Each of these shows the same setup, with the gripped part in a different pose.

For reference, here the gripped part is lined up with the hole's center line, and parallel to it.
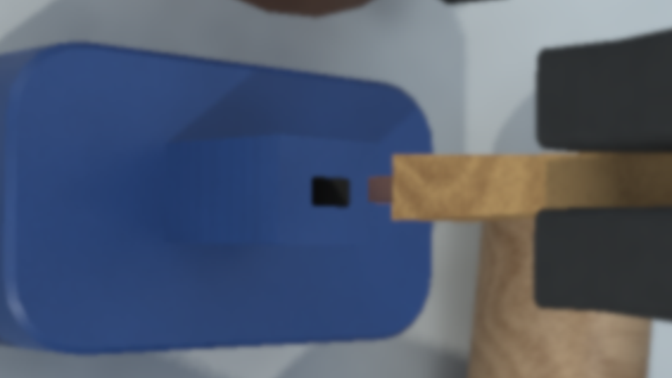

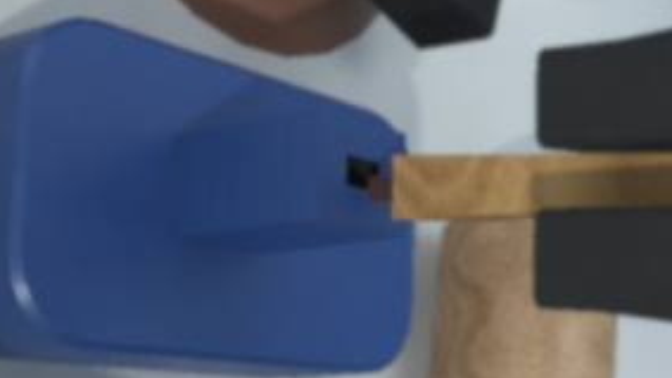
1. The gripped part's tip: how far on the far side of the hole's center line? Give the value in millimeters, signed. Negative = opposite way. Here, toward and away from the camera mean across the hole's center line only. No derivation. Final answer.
0.4

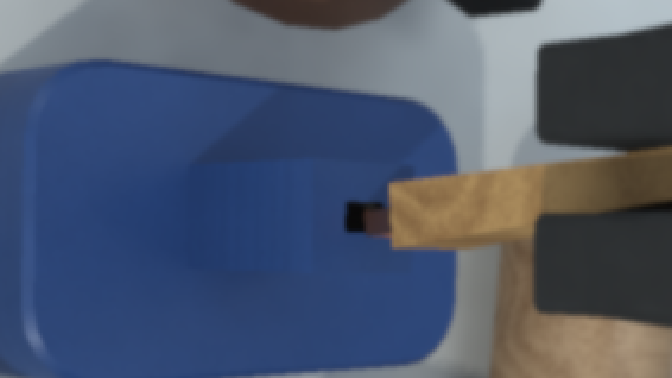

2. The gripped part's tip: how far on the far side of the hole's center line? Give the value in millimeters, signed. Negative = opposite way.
1.1

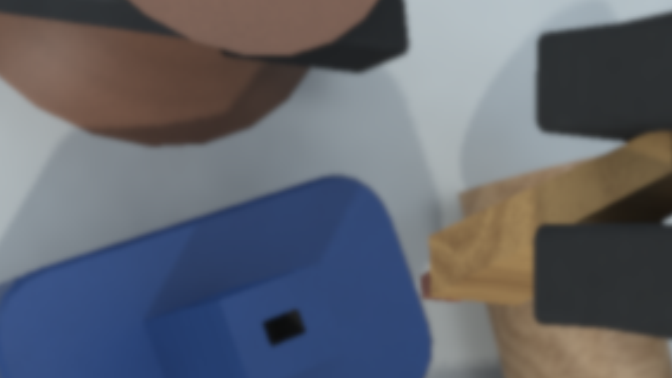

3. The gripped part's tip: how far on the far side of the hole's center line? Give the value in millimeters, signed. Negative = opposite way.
3.8

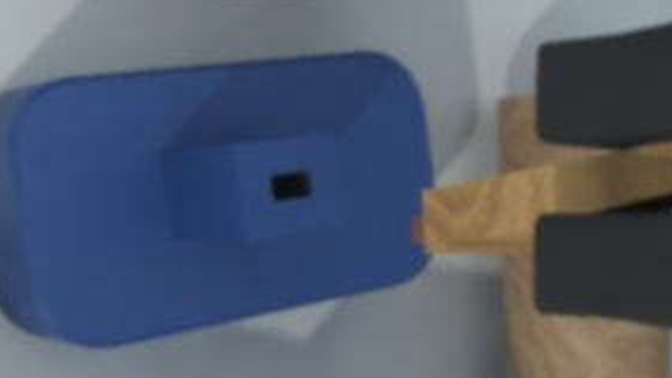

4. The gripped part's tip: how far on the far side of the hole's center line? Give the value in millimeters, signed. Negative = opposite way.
2.3

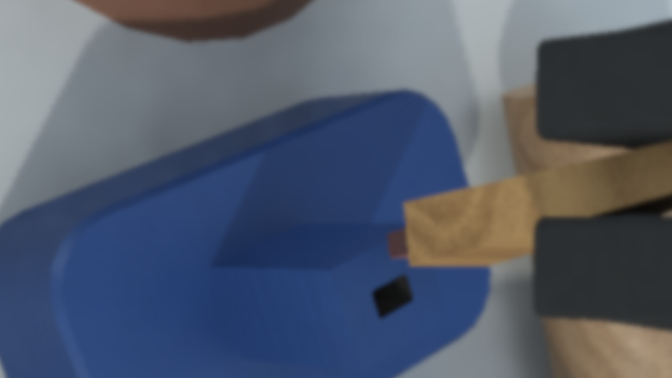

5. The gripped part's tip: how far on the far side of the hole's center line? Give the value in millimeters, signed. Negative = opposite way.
-0.7

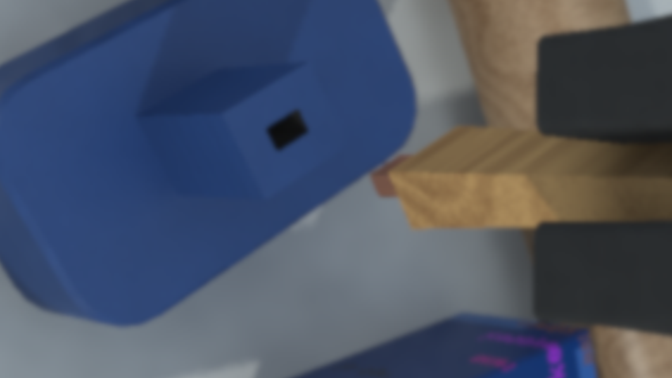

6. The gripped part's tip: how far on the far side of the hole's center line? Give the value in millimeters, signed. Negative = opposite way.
-4.1

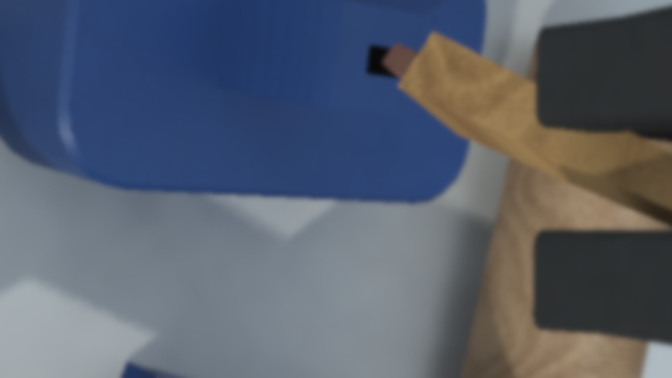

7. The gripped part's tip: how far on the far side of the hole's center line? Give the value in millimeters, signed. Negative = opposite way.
-4.2
